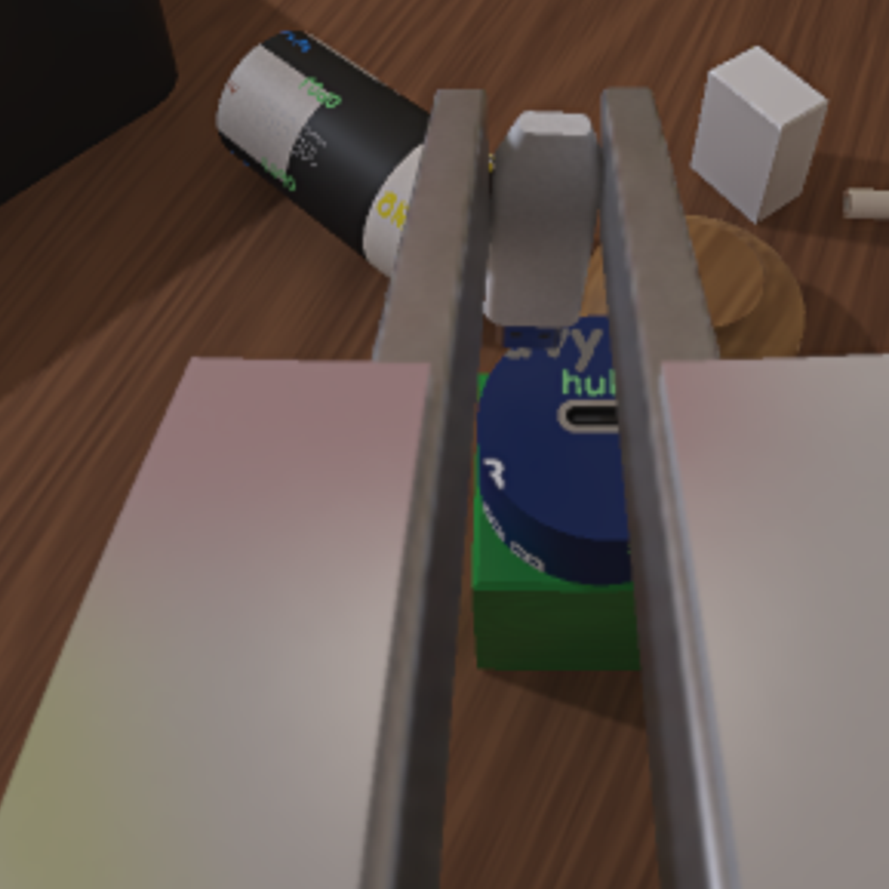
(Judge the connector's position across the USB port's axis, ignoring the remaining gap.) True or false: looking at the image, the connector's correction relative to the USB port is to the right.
True
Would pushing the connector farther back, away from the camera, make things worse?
Yes
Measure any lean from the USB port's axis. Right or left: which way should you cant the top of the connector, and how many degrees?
Left, 2 degrees
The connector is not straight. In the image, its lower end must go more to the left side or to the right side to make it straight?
right
